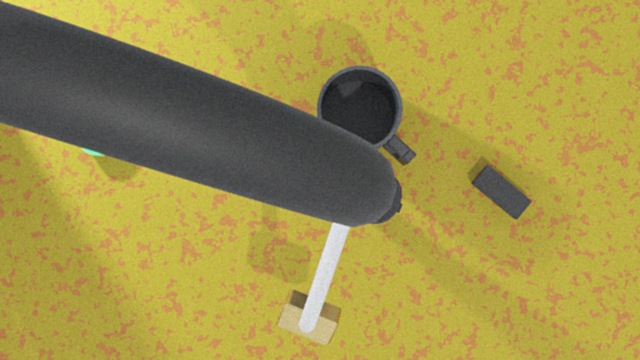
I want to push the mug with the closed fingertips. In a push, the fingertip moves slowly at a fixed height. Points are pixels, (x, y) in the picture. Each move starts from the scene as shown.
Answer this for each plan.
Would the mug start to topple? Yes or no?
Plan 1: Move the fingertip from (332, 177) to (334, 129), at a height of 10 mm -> No
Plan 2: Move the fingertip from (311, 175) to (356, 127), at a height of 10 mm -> No
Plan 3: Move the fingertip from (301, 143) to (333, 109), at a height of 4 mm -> No
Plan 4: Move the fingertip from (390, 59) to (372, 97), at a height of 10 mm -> No
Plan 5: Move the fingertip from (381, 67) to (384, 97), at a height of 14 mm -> No
